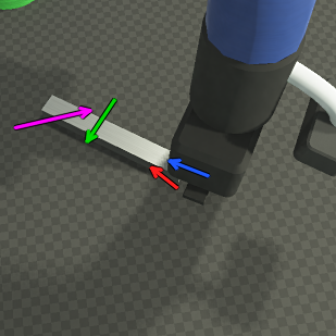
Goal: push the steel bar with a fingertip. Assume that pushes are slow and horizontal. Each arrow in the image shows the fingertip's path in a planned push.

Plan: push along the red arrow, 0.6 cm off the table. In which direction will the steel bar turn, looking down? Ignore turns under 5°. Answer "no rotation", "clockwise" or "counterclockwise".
no rotation
